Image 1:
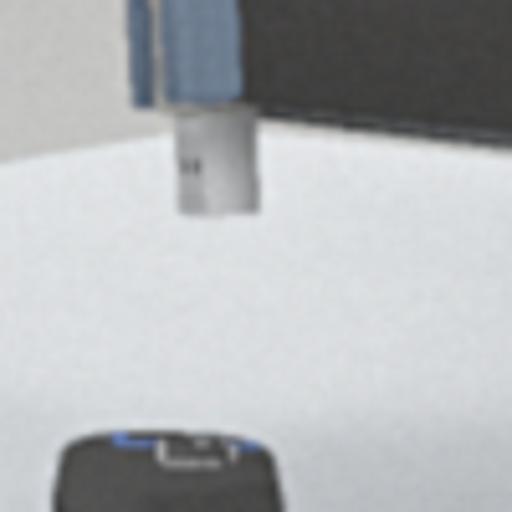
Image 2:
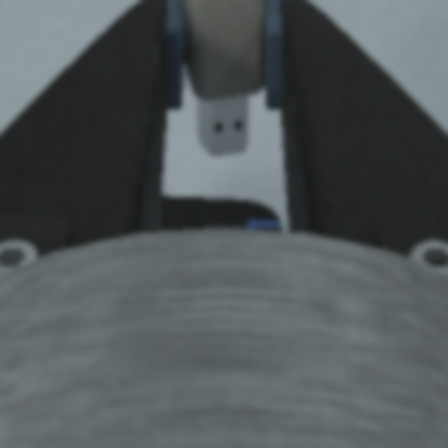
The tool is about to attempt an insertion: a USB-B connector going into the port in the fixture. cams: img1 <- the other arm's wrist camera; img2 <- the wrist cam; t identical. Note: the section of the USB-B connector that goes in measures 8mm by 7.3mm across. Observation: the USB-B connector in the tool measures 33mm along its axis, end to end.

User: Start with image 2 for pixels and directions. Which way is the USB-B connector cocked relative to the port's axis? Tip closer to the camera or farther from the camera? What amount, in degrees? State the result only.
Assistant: 3° closer

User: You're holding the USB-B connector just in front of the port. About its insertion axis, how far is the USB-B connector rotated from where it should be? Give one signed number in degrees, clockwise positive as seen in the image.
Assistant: -24°

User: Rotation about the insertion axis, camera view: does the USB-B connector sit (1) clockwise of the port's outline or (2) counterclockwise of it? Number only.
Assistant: 2

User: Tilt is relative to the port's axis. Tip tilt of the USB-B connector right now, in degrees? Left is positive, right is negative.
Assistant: +7°

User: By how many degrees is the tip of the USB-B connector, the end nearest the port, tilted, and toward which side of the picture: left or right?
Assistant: 7° to the left

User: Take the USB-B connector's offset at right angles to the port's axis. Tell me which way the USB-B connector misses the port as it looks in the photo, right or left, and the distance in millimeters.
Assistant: Right, 3 millimeters

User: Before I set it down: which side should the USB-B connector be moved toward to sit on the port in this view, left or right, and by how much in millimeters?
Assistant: Left, 3 millimeters

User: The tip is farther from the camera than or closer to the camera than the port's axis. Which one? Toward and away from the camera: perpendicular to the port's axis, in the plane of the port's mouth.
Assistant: Closer
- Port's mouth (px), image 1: (197, 452)
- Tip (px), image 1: (221, 214)
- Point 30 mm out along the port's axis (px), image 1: (207, 198)
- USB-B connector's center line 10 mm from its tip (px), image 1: (217, 128)
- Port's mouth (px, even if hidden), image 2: (225, 257)
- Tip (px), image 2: (224, 143)
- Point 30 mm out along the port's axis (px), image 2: (205, 124)
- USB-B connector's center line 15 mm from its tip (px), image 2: (224, 65)
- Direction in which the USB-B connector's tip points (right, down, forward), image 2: [0.00, 0.91, 0.42]
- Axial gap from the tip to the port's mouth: 28 mm
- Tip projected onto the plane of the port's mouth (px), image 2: (241, 265)
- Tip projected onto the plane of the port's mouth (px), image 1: (212, 444)

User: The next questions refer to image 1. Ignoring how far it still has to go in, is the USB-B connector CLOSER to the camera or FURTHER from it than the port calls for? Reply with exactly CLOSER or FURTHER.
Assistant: FURTHER

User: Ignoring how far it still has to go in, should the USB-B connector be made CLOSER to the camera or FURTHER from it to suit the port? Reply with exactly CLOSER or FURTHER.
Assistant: CLOSER

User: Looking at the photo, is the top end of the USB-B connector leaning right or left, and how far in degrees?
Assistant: Left, 5°

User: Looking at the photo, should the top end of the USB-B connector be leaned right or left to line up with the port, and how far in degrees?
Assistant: Right, 5°
